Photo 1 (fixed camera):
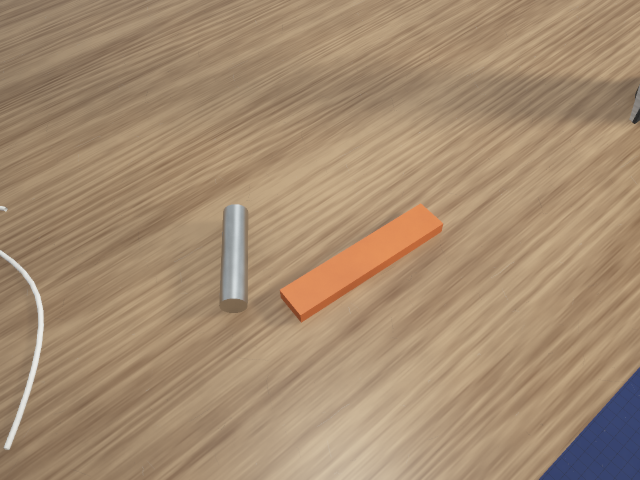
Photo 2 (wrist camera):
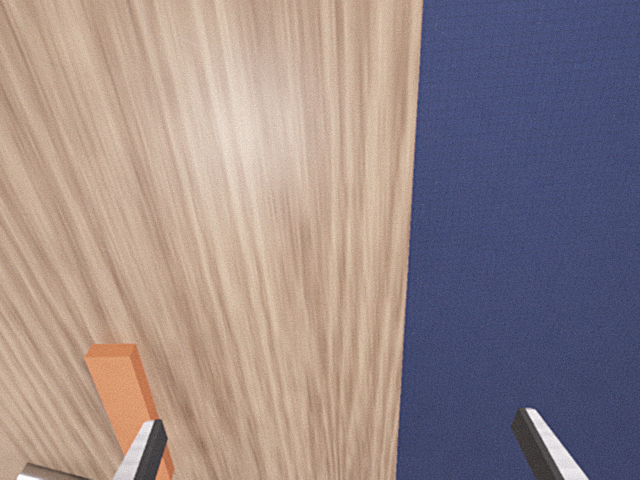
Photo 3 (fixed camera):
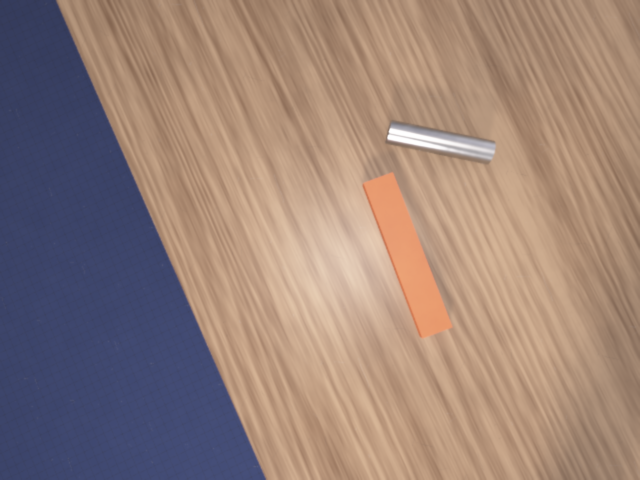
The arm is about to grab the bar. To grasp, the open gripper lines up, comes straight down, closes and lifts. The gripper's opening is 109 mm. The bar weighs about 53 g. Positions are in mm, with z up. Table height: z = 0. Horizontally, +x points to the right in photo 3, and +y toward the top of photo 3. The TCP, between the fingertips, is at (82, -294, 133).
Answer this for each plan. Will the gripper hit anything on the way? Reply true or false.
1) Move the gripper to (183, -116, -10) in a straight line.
true
